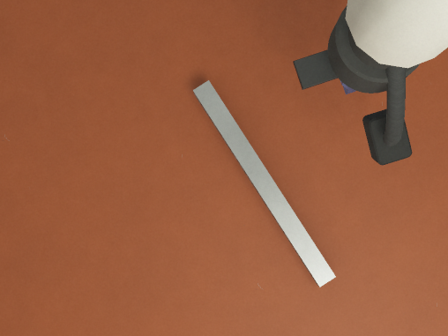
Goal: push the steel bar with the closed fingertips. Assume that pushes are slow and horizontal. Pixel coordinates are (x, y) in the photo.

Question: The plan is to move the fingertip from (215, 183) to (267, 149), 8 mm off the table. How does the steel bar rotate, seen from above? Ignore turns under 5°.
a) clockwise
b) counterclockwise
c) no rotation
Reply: a

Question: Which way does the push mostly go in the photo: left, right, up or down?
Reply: right
